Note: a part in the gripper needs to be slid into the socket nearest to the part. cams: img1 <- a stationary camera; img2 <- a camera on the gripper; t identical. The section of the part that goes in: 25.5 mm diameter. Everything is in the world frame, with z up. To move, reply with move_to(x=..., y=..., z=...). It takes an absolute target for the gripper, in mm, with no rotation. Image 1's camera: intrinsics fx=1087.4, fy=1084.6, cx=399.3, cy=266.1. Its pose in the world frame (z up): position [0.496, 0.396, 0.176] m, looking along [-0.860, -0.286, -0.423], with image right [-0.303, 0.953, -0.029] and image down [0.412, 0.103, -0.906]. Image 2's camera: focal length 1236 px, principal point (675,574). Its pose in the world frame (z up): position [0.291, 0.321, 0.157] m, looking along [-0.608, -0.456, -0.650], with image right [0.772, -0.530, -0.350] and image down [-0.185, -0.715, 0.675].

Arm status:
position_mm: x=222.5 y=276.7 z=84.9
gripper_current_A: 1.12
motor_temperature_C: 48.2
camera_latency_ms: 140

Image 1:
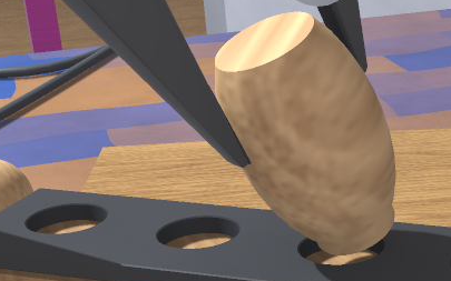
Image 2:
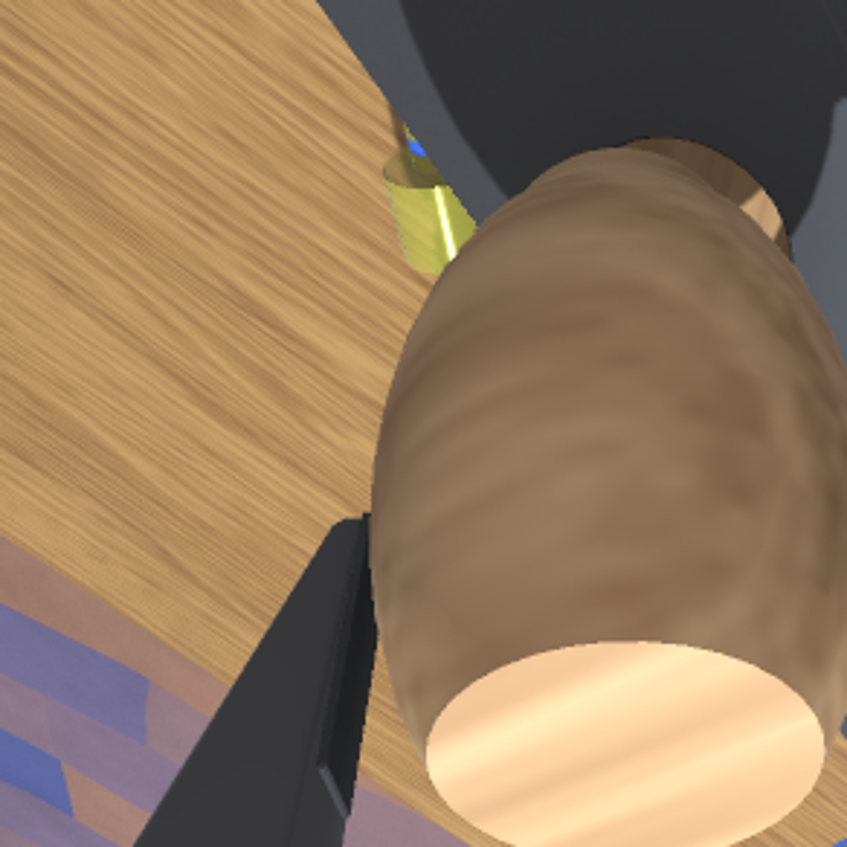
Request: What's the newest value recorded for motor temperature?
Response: 48.2 C
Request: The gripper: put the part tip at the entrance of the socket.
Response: move_to(x=225.8, y=272.4, z=80.1)
